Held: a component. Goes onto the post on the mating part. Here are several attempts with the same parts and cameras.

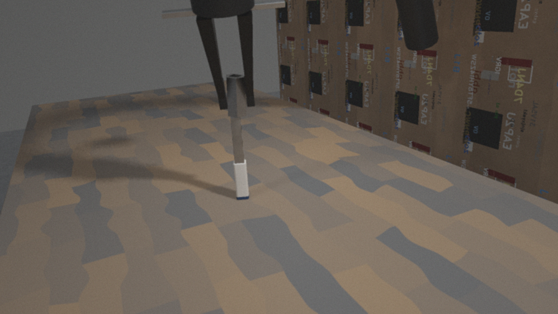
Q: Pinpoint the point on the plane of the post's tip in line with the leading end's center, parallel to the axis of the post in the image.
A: (237,116)

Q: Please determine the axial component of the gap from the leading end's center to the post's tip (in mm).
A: 3

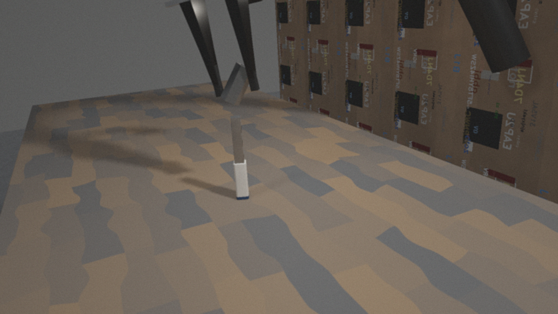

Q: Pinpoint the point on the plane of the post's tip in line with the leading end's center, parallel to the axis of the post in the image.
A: (230,113)

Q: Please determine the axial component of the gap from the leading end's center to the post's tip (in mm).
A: 16

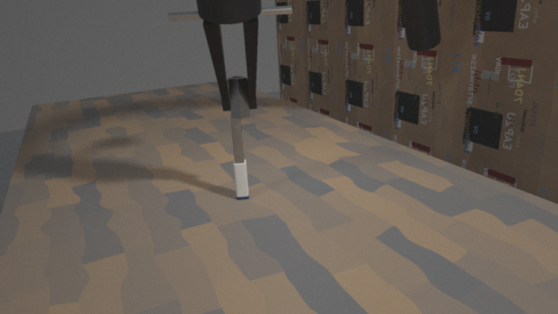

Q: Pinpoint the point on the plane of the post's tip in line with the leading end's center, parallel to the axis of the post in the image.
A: (240,116)

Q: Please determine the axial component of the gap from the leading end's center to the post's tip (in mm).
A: 0

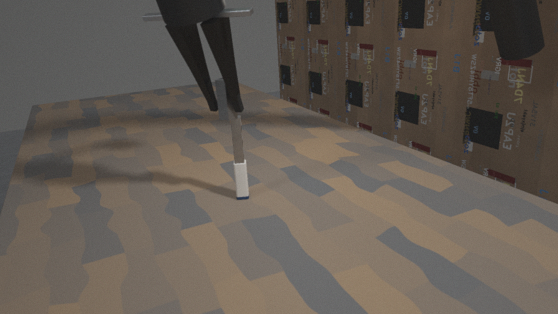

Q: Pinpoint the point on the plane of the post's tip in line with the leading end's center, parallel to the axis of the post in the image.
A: (228,118)

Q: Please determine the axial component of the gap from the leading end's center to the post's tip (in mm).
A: 1

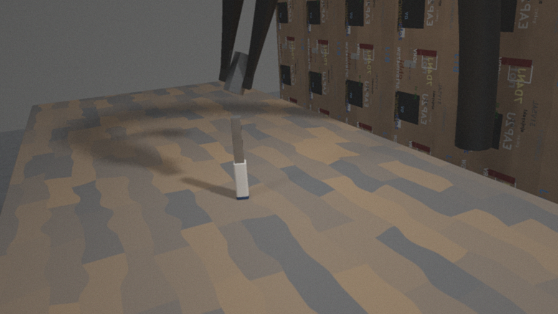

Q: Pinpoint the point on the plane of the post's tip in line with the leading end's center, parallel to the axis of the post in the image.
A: (235,115)

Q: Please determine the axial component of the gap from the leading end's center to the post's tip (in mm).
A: 29

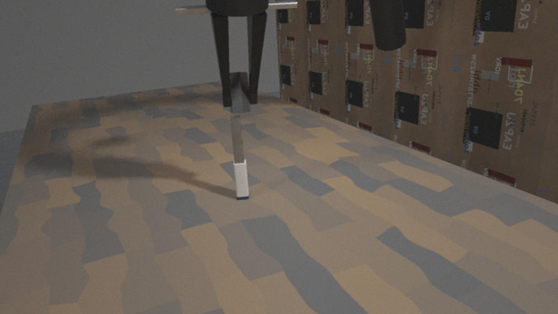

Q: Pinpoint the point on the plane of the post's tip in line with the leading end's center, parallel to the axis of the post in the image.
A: (240,116)

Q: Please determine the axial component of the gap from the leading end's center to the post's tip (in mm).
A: 5

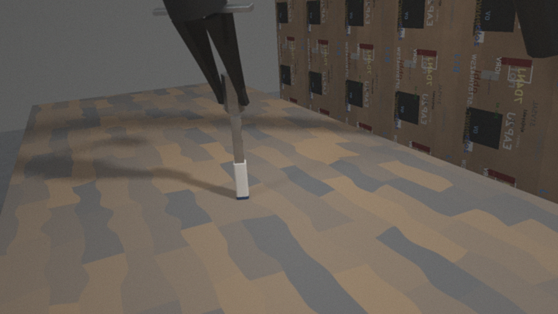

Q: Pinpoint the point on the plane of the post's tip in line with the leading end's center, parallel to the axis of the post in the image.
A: (235,115)

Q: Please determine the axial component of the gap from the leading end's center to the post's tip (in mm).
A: 6
